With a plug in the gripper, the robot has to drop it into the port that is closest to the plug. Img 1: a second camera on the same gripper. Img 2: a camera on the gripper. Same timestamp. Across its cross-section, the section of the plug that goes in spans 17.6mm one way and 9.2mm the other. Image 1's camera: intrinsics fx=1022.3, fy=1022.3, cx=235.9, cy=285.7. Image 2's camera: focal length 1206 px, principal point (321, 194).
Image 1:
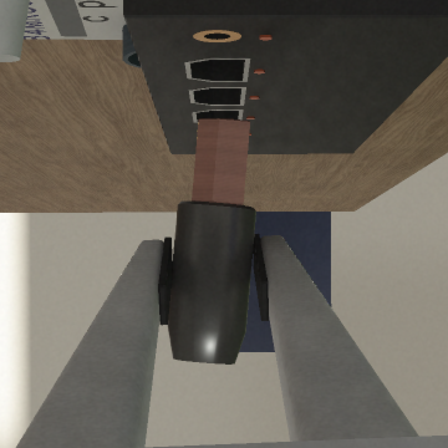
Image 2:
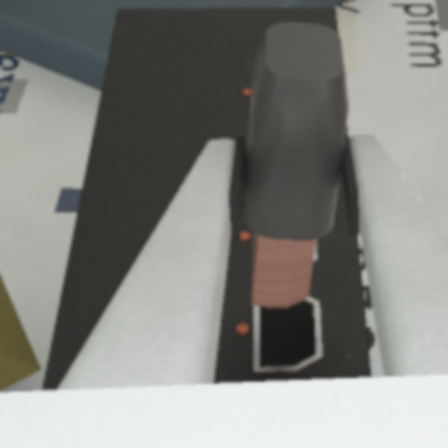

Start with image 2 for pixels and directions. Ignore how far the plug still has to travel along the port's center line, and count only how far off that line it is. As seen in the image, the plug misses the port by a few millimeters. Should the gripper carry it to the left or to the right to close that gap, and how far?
To the right, 1 mm
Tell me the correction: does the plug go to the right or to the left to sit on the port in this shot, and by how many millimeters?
To the right, 1 millimeter
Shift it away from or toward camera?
Toward
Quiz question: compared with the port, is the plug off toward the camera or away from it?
Away from it
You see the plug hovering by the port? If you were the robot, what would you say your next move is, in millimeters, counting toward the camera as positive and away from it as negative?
+4 mm
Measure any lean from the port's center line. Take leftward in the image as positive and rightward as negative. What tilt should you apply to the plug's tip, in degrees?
-5°
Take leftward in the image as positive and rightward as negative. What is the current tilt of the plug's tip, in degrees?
5°
